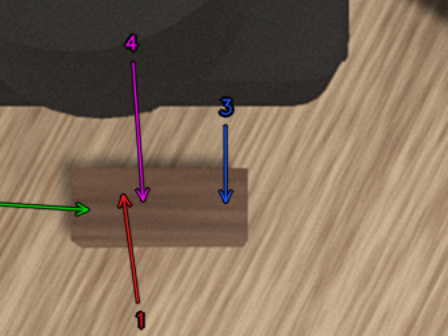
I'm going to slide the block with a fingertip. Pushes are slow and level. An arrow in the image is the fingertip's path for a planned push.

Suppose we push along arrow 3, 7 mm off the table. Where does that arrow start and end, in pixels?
From (225, 125) to (225, 201)

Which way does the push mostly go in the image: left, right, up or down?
down

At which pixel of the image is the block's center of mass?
(160, 209)

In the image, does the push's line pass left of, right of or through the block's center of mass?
Right of it

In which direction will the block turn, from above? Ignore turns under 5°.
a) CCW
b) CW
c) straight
b
